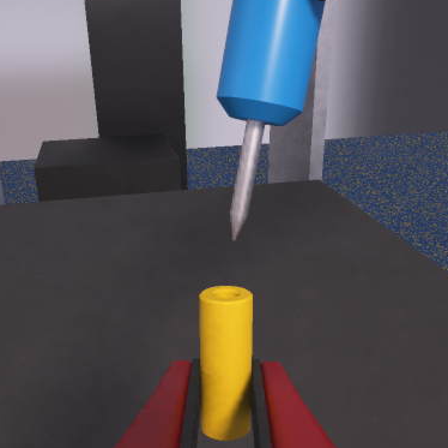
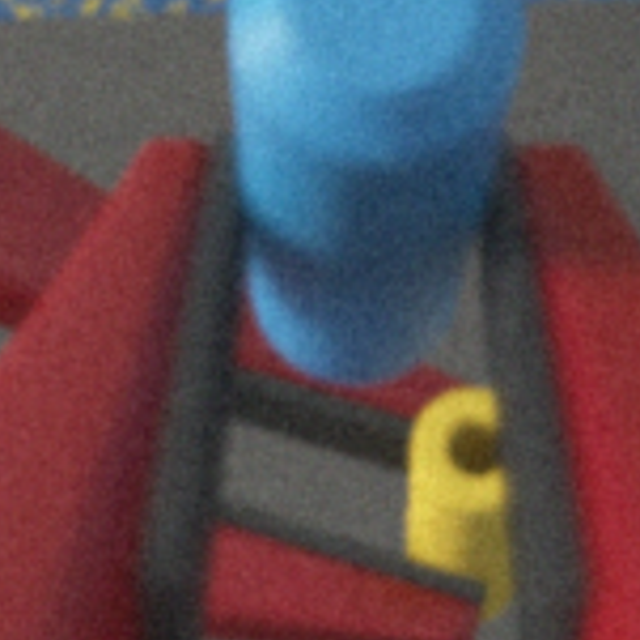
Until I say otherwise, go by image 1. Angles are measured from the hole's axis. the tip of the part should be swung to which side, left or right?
right
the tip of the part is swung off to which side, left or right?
left
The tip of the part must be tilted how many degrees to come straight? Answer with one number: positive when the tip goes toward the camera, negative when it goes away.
-5°
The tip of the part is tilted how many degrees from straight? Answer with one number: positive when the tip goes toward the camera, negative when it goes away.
+5°
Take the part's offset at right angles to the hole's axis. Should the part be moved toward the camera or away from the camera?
away from the camera
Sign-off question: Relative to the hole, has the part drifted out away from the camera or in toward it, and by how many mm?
In toward the camera, 8.6 mm
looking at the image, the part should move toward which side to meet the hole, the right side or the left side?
the left side
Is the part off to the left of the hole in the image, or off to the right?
It's off to the right.
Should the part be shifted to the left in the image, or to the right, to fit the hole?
It should be shifted to the left.
